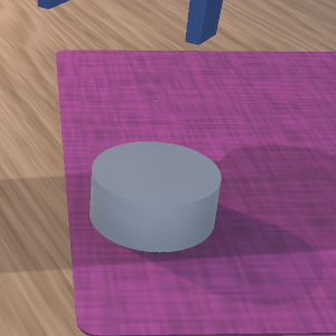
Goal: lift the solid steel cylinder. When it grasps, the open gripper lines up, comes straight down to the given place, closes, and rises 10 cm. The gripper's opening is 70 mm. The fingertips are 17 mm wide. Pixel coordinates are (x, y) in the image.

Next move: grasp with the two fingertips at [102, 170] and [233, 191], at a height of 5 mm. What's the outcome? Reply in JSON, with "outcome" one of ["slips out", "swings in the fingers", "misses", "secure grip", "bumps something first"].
{"outcome": "slips out"}
